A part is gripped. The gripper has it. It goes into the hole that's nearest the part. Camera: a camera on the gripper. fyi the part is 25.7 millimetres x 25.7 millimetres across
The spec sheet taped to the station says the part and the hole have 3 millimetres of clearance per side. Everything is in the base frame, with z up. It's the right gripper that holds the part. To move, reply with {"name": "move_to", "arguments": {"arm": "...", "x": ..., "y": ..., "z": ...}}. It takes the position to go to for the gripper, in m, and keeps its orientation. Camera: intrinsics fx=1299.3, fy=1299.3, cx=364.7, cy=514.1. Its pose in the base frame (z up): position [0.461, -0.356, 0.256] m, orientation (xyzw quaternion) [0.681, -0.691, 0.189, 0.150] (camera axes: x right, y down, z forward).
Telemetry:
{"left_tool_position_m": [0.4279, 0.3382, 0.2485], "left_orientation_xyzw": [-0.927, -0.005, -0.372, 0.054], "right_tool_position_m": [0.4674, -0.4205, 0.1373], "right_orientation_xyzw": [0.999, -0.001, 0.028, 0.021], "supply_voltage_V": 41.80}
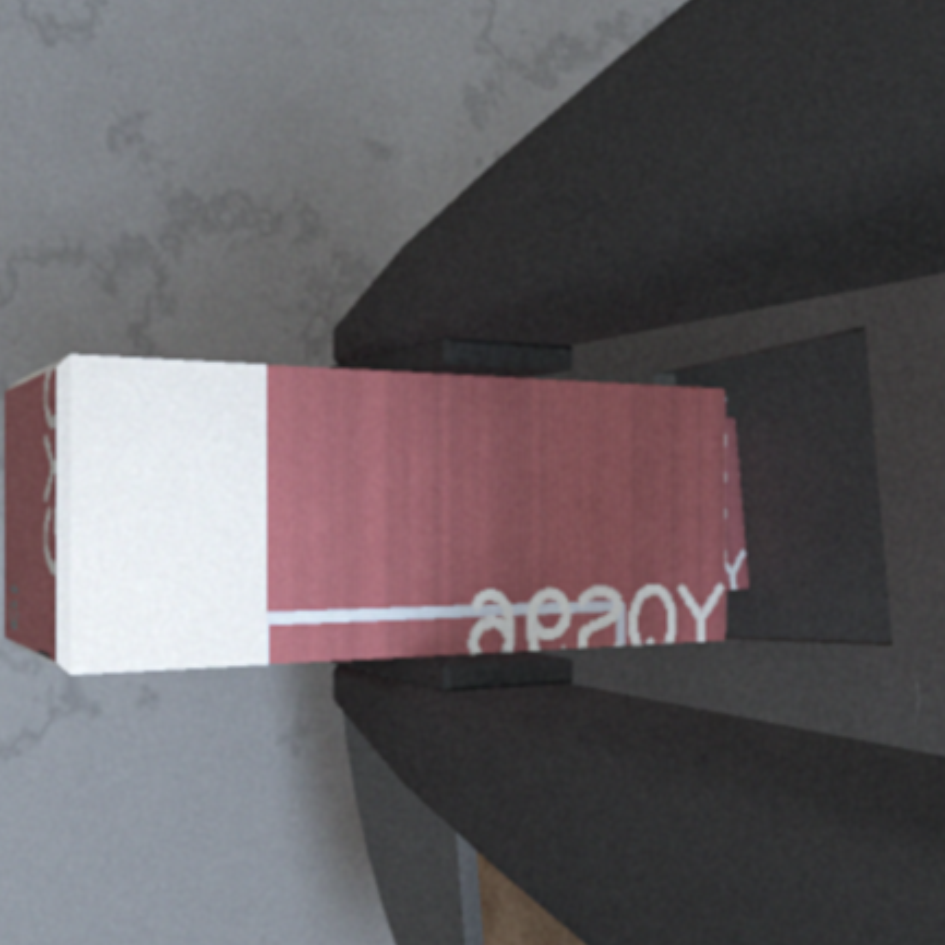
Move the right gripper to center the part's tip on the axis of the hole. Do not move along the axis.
{"name": "move_to", "arguments": {"arm": "right", "x": 0.4685, "y": -0.4204, "z": 0.1452}}
